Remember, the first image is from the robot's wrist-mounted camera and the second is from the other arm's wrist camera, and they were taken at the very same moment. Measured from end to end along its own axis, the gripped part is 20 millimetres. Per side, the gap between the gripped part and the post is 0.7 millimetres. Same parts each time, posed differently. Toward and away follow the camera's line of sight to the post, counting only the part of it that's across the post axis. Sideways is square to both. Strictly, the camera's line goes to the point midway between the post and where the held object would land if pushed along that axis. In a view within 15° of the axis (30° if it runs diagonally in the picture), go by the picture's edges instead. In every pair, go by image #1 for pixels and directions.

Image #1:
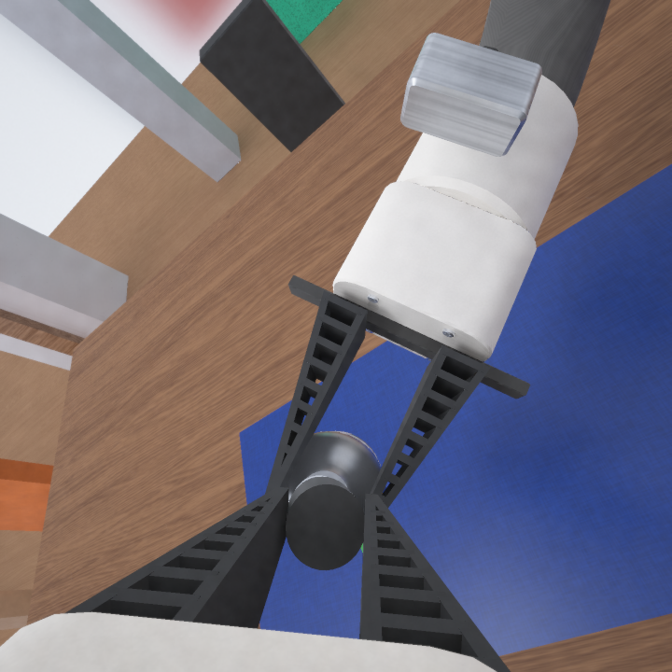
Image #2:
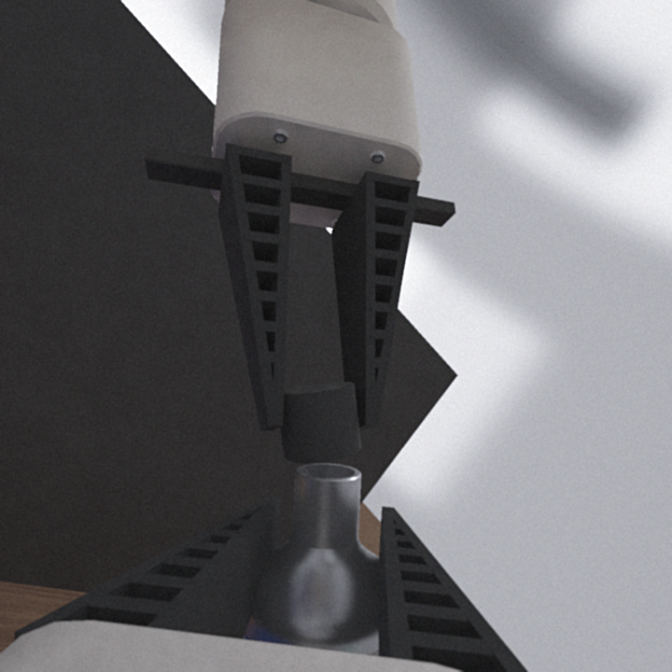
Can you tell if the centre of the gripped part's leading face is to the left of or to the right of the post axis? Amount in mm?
1.7 mm right
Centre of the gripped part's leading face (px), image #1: (321, 513)

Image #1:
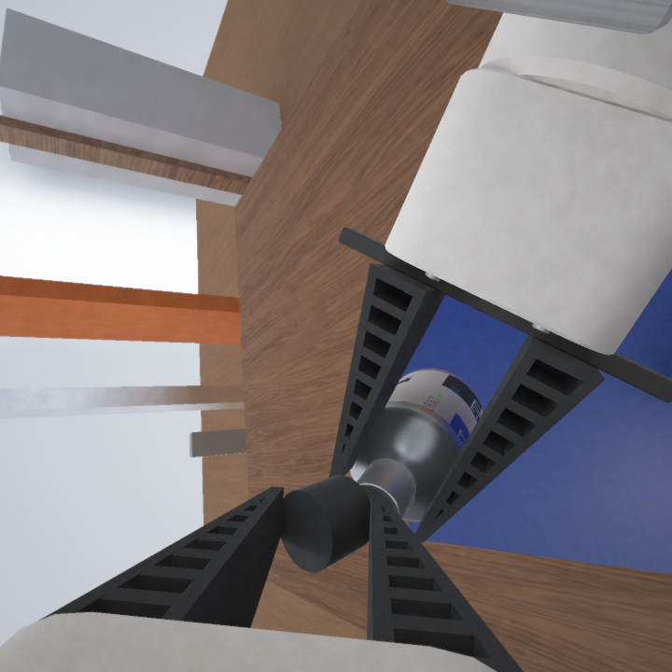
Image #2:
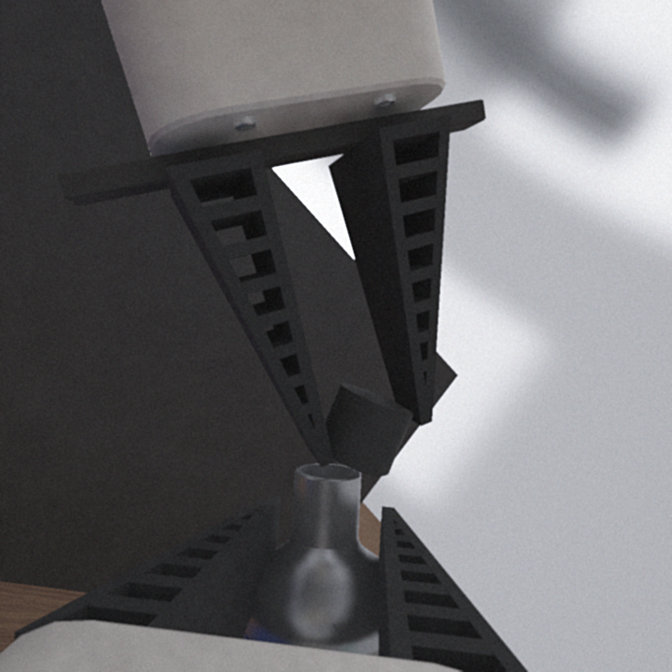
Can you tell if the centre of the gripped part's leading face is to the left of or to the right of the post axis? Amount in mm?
7.1 mm left
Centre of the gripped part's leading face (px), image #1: (346, 511)
